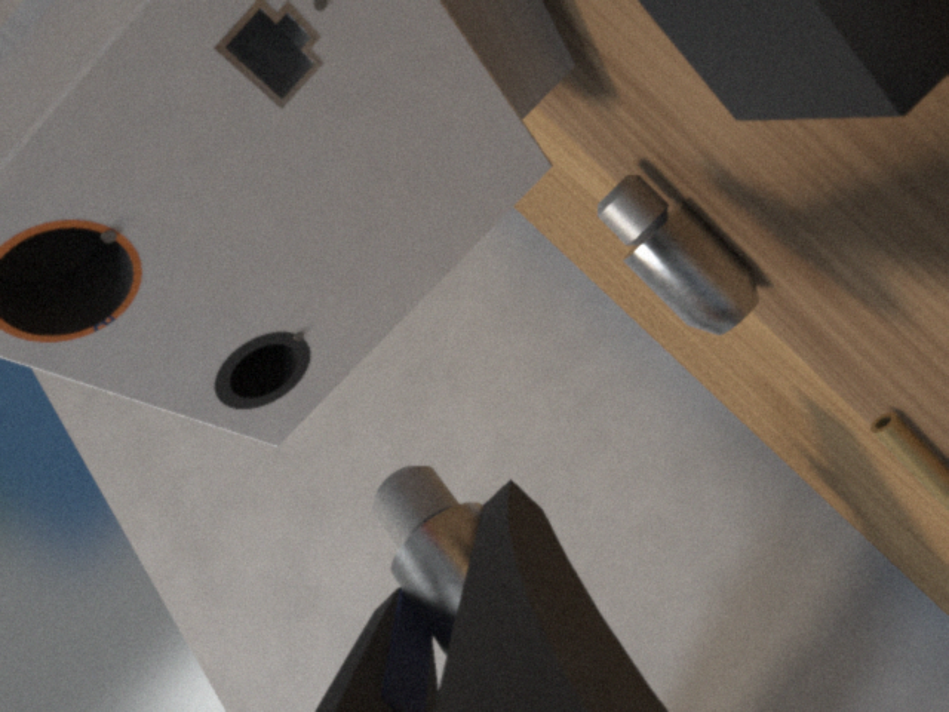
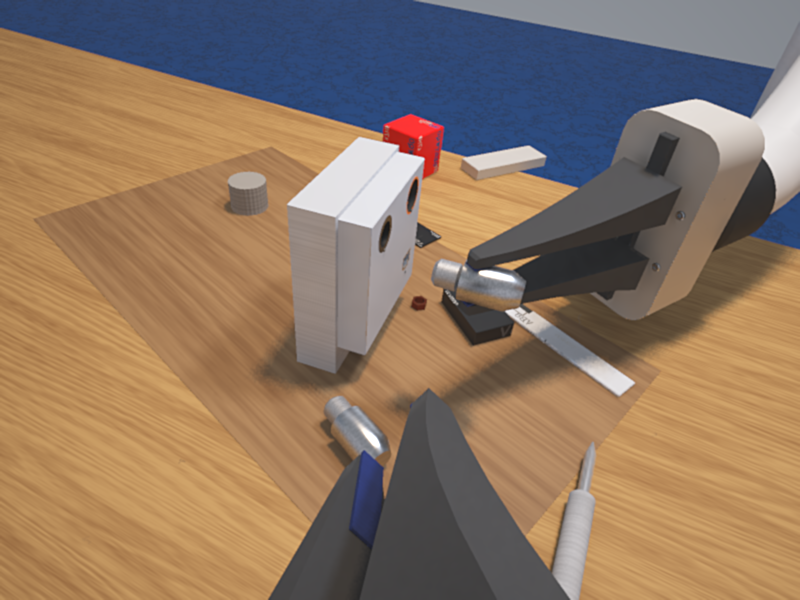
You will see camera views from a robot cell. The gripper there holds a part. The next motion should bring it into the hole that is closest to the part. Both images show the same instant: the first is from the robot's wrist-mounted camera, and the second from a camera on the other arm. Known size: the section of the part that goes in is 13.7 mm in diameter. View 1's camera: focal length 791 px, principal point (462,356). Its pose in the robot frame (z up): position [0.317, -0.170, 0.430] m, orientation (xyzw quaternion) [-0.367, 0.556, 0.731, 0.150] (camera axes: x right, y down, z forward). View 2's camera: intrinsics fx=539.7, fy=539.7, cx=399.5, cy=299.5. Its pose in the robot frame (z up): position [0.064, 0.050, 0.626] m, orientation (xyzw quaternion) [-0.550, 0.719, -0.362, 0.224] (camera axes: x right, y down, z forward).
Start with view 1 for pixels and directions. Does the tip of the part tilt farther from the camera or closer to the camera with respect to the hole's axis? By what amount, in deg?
0°

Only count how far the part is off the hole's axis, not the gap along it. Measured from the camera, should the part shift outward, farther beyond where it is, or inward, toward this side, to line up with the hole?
Inward

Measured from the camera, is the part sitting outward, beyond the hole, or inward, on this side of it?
Outward
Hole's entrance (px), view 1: (264,371)
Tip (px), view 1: (398,483)
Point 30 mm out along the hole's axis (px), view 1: (338,485)
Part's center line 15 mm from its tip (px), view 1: (442,545)
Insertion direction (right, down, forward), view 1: [-0.56, -0.64, 0.52]
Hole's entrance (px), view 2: (385,234)
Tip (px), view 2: (434,271)
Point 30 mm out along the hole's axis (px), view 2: (441,248)
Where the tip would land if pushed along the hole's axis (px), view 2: (375,255)
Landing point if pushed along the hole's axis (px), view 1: (322,376)

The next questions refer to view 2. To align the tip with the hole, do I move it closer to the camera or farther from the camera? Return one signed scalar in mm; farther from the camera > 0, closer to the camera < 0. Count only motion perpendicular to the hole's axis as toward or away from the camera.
9

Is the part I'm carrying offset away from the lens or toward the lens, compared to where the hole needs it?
It's offset toward the lens.
